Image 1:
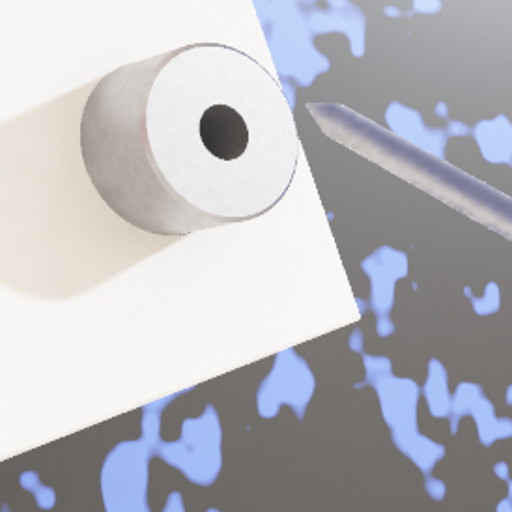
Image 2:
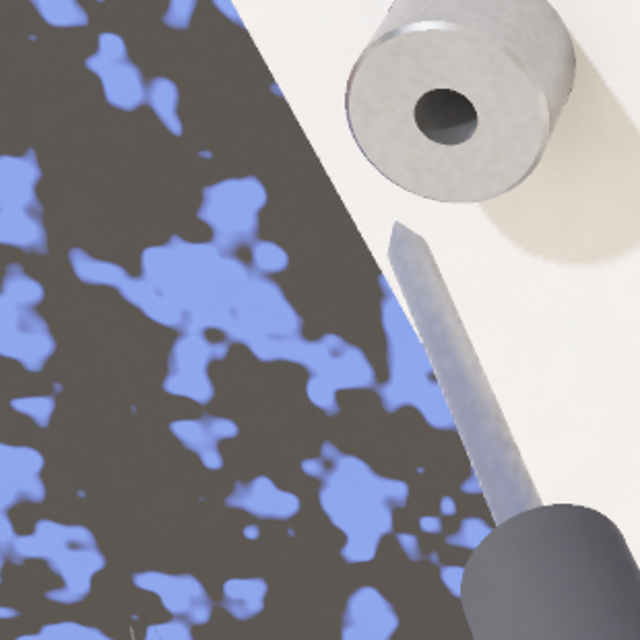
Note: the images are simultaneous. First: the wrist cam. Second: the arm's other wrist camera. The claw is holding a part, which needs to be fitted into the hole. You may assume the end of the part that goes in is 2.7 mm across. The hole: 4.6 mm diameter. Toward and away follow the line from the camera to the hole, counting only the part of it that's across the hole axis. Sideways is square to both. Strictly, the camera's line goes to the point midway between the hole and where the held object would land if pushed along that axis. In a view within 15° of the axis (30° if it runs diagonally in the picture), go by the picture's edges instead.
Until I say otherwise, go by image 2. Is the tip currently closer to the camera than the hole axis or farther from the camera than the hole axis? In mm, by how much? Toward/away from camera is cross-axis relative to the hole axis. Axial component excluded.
Farther, 0.8 mm
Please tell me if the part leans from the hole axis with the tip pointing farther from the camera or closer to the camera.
Farther
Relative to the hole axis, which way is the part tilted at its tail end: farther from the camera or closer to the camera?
Closer
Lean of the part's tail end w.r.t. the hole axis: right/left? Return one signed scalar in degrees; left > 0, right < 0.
-22
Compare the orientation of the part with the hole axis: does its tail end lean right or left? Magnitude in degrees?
Right, 22 degrees
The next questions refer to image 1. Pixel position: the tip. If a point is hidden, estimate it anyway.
(307, 105)
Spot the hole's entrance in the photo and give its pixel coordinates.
(224, 132)
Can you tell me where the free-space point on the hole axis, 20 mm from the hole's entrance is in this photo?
(367, 94)
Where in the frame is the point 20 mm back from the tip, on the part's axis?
(459, 190)
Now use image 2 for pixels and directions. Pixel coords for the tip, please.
(396, 223)
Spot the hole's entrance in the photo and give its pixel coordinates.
(445, 117)
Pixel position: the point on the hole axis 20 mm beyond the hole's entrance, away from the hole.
(368, 262)
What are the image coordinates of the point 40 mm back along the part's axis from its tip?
(548, 582)
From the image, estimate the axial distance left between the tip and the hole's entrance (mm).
13.5 mm
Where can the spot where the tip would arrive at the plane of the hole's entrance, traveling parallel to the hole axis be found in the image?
(446, 128)
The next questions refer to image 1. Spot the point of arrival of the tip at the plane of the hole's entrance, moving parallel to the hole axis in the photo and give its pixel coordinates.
(213, 130)
